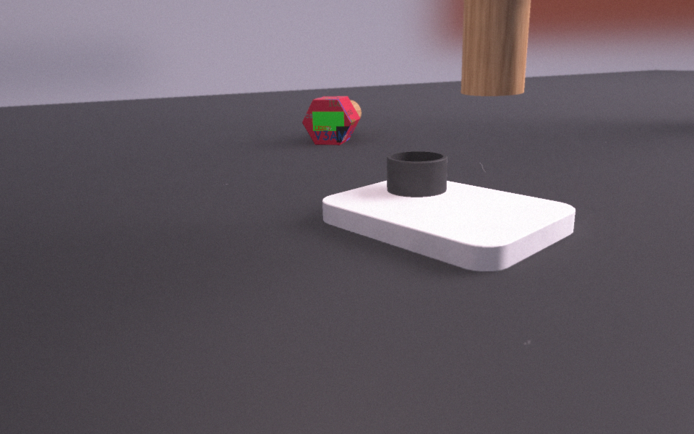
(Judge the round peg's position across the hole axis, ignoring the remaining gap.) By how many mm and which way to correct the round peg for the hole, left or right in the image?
28.5 mm left
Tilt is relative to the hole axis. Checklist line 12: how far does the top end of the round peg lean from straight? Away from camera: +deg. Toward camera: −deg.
-2°
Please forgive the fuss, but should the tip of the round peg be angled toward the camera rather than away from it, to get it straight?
Yes
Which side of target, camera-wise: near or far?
Near.
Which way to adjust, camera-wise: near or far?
Far.
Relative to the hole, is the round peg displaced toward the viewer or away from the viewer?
Toward the viewer
